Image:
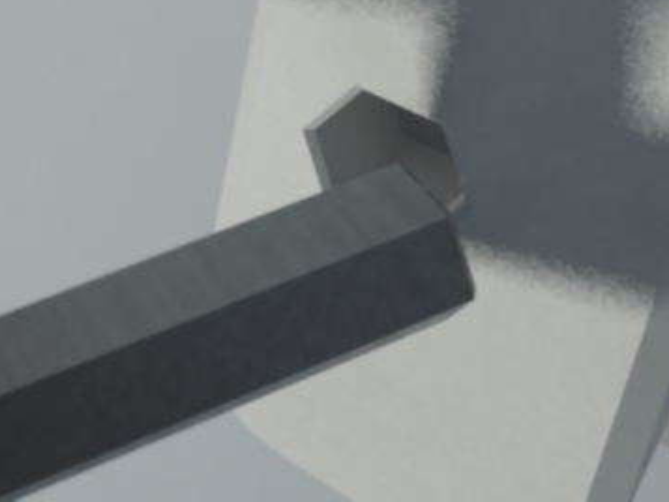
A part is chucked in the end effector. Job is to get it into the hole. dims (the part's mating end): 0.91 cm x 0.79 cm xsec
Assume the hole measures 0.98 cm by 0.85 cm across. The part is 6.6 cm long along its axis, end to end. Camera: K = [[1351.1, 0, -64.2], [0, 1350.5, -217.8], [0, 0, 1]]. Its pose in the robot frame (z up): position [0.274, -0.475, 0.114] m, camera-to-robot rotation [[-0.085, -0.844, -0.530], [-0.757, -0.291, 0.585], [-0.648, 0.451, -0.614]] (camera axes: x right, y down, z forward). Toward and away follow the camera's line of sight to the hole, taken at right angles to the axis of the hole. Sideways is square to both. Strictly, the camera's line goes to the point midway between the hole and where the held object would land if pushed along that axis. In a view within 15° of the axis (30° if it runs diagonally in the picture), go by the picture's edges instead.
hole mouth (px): [384, 168]
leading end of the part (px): [429, 238]
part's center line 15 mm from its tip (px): [191, 333]
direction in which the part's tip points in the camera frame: [0.94, -0.27, 0.22]
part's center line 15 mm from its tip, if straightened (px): [310, 383]
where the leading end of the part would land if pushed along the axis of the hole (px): [459, 201]
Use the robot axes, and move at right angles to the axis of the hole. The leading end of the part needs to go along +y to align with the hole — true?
yes
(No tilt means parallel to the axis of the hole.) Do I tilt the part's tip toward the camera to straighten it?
No.
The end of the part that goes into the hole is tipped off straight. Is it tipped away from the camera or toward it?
toward
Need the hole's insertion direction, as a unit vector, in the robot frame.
[-0.26, 0.00, -0.97]
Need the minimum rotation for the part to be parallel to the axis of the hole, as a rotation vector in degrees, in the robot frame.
[29, 15, -8]
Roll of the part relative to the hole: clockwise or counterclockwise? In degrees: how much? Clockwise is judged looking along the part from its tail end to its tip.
2.6° counterclockwise
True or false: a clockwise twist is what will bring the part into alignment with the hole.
True
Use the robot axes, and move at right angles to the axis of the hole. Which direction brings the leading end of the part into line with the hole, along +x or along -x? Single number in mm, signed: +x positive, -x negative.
-0.2
